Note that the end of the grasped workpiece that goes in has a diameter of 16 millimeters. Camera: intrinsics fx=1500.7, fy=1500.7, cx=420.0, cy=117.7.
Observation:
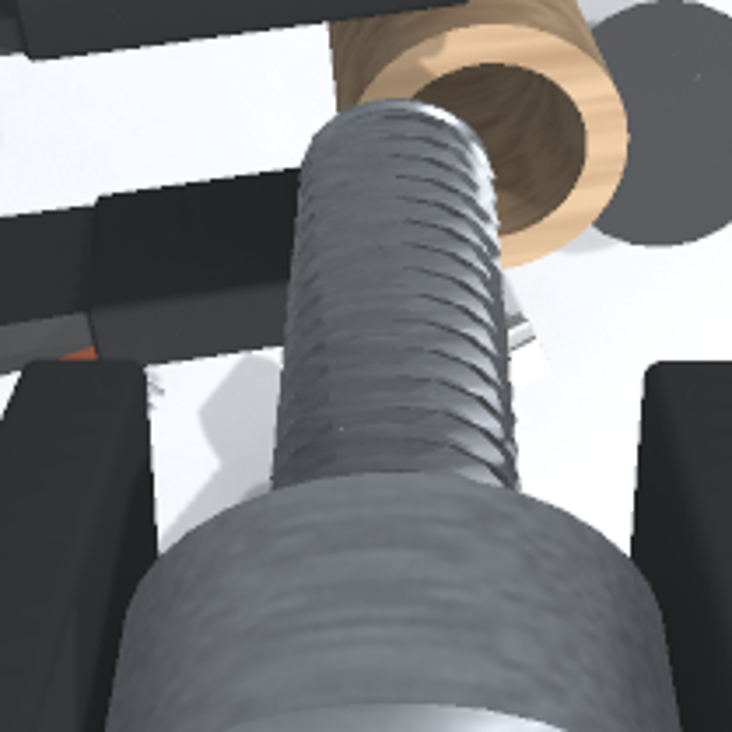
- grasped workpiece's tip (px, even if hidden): (396, 173)
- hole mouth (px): (486, 154)
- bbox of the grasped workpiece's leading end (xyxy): [307, 99, 485, 242]
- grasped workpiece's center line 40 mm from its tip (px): (394, 577)
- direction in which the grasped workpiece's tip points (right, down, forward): [-0.01, -0.57, 0.82]
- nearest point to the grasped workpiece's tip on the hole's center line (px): (488, 160)
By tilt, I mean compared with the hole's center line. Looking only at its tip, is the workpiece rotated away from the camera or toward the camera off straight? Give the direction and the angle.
Toward the camera, 4.2°
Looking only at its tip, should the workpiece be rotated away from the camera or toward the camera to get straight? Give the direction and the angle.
Away from the camera, 4.2°
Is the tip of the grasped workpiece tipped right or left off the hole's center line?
right
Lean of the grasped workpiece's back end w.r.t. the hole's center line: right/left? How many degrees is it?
left, 6.1°
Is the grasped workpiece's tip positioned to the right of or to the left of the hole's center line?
left
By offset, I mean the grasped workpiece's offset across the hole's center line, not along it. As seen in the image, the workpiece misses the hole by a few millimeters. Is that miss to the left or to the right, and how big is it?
To the left, 7.5 mm
